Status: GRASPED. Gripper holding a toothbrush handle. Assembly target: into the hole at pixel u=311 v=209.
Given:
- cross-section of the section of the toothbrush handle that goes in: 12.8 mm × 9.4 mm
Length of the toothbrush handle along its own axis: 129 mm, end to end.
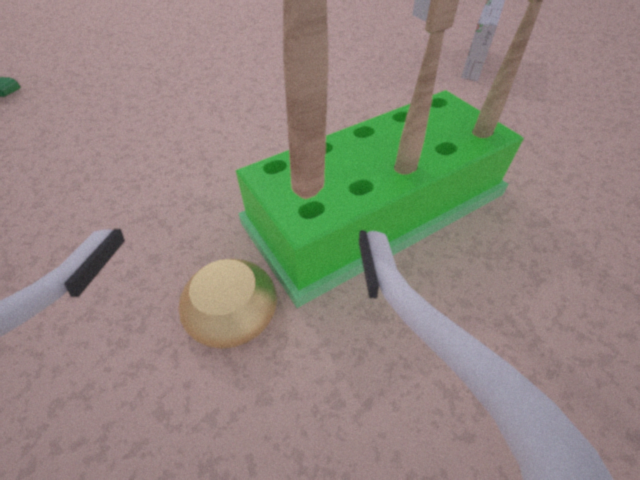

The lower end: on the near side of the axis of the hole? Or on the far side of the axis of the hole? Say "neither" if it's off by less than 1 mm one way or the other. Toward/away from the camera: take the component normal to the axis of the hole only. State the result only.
near side
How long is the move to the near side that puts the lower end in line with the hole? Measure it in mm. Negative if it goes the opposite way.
-19.2
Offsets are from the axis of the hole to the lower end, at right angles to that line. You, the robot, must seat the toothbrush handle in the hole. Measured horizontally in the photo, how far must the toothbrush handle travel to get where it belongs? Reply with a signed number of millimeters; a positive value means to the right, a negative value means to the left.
+1.3 mm
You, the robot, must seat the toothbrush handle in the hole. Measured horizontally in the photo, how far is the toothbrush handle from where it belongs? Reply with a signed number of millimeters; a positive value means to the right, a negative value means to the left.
-1.3 mm
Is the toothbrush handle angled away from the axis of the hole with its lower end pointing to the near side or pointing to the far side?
far side
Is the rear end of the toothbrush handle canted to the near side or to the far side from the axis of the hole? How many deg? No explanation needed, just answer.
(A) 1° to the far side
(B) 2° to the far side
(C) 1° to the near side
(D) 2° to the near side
D
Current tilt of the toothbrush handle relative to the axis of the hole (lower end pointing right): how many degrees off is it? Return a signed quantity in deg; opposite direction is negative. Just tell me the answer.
-1
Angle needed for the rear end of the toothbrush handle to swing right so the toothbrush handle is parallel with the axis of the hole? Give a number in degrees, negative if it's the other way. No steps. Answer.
-1
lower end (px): (308, 192)
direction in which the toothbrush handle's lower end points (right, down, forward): [-0.02, 0.58, 0.81]
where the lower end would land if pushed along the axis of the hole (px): (309, 240)
